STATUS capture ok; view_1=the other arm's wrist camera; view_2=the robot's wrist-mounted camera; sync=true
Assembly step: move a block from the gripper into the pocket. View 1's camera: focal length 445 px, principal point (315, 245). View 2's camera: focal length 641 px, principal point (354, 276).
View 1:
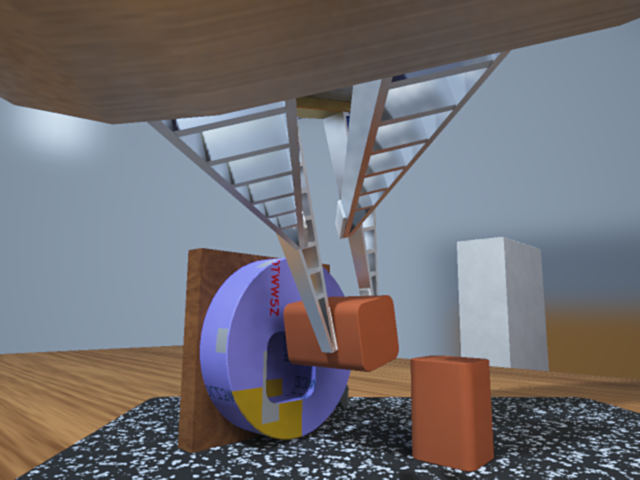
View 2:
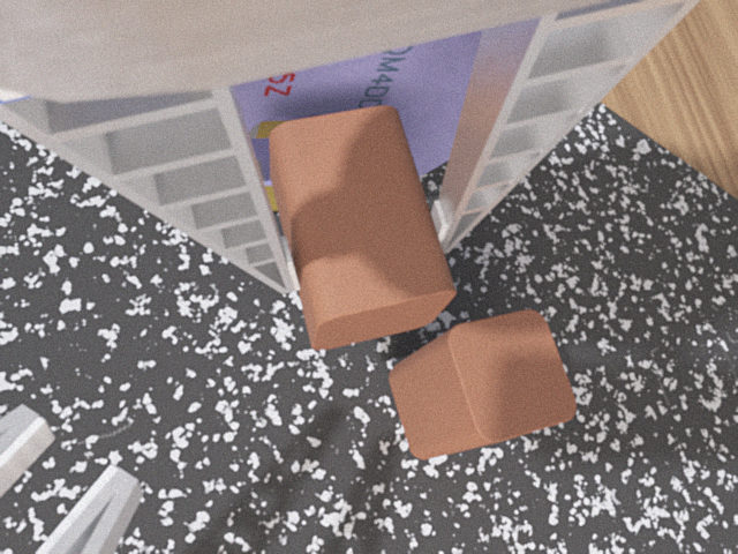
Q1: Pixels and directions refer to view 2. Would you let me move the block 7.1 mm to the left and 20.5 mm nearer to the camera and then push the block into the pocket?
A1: No. That move goes the wrong way. Twist the block 11° clockwise, as seen from its rear end. Move the block 7.1 mm to the left and 20.5 mm further from the camera. Then push it straight in.

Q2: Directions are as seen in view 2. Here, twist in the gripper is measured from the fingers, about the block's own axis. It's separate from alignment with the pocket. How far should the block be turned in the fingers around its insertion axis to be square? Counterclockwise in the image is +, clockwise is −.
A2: 6°

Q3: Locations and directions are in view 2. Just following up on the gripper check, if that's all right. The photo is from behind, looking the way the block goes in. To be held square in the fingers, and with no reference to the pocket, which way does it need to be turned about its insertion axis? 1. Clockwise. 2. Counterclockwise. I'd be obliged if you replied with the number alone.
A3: 2
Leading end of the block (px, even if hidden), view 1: (305, 329)
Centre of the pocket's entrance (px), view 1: (292, 365)
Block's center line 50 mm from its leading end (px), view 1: (377, 331)
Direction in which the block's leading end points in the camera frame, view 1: [-0.75, 0.10, 0.65]
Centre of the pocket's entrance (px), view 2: (307, 152)
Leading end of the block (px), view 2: (331, 147)
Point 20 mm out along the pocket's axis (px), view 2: (320, 210)
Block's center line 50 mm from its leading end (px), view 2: (379, 319)
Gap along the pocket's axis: 11.4 mm
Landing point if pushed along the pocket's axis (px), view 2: (322, 111)
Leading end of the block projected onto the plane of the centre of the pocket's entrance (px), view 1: (292, 328)
